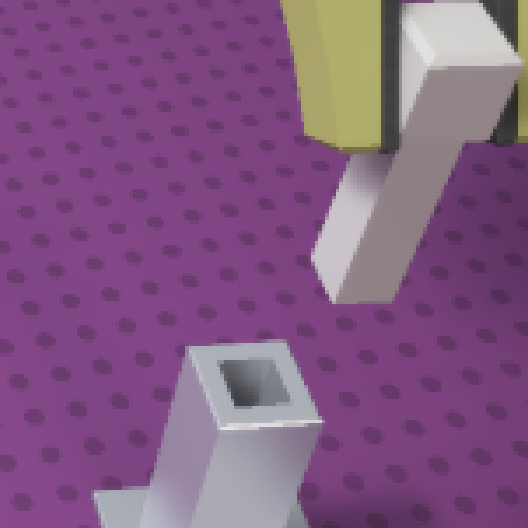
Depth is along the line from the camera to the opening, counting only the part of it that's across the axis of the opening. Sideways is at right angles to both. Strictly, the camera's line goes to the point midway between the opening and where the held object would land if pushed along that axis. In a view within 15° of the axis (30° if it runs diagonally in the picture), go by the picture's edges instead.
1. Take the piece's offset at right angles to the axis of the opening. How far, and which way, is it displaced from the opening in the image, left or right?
8 mm right

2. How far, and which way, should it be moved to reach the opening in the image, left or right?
8 mm left

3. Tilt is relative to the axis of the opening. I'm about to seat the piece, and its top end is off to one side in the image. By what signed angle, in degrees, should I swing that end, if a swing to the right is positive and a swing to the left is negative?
-2°

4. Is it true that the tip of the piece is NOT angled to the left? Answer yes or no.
no

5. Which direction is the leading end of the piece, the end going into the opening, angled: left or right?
left
